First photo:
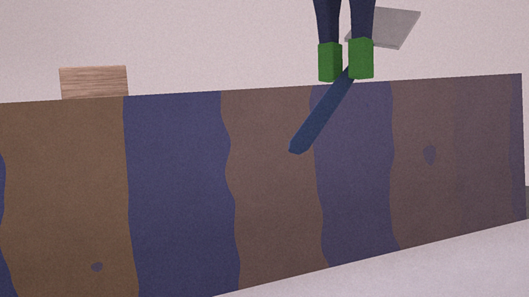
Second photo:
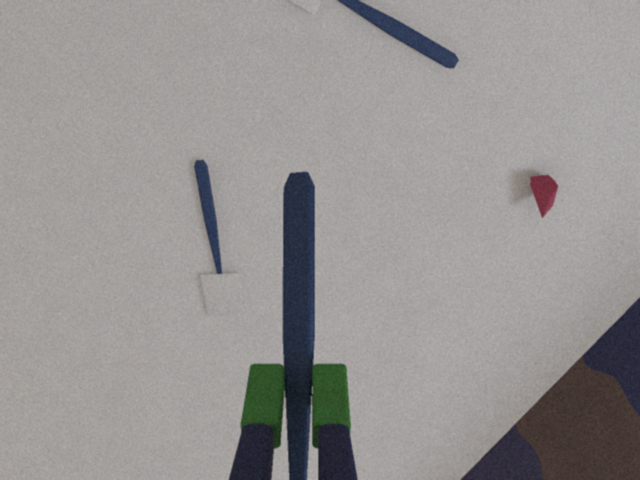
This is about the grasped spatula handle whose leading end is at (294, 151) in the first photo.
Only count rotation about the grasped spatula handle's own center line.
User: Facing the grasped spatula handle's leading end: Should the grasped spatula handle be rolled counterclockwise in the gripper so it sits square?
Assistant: Yes
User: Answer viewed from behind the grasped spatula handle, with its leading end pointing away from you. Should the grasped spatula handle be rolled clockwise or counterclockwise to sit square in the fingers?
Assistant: Clockwise
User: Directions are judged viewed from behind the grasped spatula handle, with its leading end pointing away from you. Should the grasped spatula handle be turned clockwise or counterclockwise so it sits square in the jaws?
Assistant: Clockwise
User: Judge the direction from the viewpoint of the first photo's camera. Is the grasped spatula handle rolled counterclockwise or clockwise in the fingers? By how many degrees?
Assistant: Clockwise, 18°
